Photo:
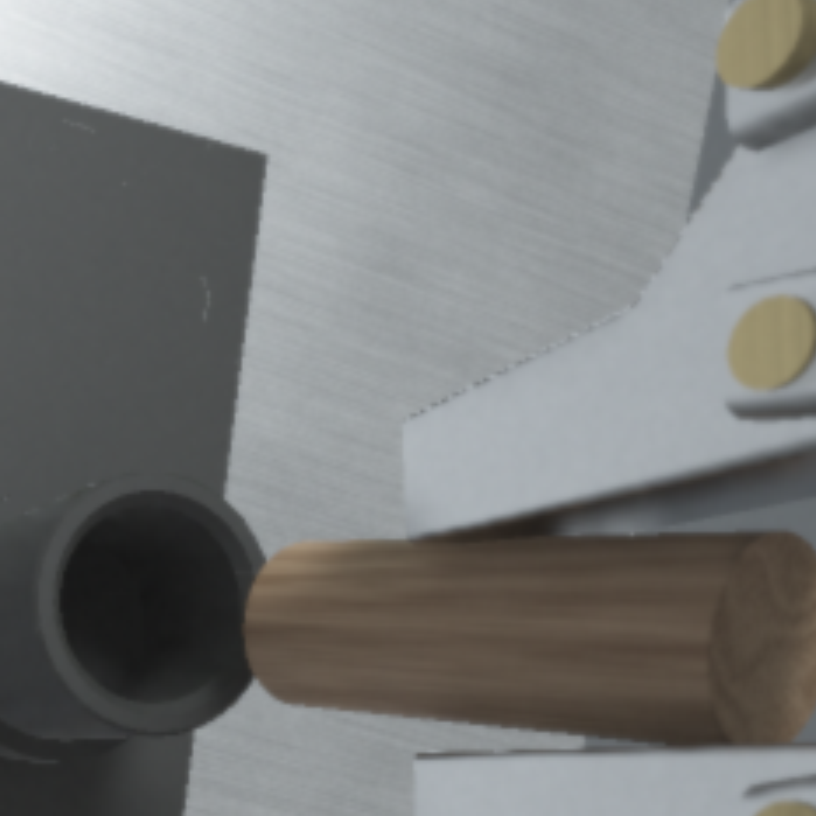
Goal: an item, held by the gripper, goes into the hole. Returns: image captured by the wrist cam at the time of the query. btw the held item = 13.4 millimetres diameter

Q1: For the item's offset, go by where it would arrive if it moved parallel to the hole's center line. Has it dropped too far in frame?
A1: Yes
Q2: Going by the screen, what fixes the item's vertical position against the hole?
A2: Bring it higher
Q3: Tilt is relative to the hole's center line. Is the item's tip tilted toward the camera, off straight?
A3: Yes.
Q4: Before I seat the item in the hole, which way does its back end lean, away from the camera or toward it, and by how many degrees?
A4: Away from the camera, by 13 degrees.
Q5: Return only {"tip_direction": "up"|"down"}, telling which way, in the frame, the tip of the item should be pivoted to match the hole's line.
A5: {"tip_direction": "down"}
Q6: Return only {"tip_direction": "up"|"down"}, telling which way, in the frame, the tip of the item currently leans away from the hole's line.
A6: {"tip_direction": "up"}
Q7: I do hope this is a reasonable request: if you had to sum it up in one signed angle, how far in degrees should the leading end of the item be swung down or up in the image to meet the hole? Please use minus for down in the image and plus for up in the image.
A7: -9°
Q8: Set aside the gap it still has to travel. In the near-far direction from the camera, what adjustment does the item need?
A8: Move it nearer the camera.
